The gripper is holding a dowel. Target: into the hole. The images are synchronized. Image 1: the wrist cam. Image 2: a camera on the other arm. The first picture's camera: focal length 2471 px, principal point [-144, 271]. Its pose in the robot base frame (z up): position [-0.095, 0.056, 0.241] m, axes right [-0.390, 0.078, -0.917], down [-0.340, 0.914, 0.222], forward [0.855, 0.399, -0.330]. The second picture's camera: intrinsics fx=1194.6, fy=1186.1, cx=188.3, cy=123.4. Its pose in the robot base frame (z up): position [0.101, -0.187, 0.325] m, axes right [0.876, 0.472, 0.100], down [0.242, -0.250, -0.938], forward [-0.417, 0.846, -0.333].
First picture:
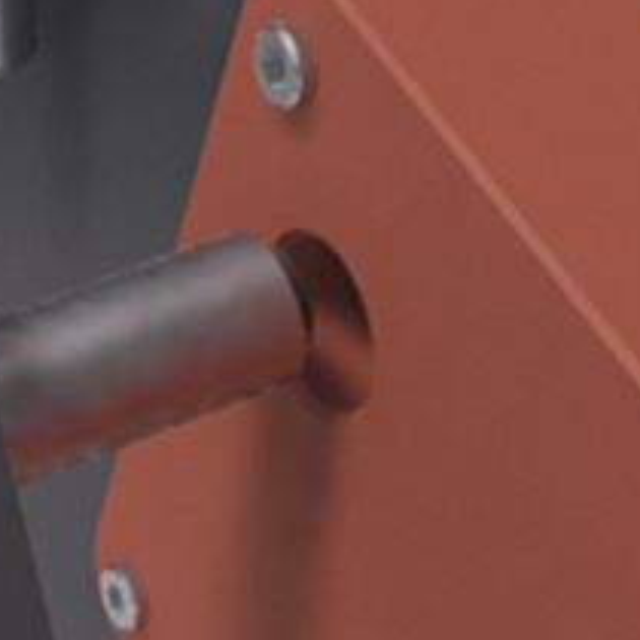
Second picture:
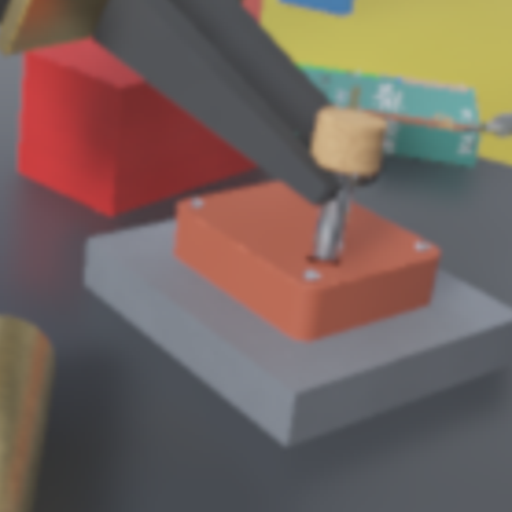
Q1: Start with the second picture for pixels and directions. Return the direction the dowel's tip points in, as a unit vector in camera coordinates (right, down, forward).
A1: [-0.17, 0.96, 0.24]
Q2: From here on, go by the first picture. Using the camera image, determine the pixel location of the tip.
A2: [285, 297]
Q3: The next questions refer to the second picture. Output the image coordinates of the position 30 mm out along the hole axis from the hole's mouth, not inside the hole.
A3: [338, 162]
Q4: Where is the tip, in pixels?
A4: [324, 257]
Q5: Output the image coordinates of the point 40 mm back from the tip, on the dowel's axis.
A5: [352, 124]
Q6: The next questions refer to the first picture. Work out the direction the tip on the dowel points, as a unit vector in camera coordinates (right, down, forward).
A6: [0.91, -0.32, 0.27]
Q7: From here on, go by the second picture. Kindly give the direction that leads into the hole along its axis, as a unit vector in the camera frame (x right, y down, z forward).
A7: [-0.10, 0.94, 0.33]
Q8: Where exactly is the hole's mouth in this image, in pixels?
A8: [323, 259]
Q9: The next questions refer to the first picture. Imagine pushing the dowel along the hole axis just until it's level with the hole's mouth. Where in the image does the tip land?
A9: [309, 291]
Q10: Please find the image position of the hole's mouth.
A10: [317, 327]
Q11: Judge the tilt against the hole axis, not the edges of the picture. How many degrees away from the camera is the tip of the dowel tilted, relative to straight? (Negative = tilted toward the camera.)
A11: -3.9°
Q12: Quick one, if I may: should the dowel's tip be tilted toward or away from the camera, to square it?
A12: Away
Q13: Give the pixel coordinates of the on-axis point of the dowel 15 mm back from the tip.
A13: [21, 396]
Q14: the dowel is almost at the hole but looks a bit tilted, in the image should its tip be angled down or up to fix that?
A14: its tip should be angled down.
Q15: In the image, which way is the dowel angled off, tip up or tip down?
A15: Tip up
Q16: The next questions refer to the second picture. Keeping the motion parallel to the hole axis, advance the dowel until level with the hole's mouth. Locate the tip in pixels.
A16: [323, 262]
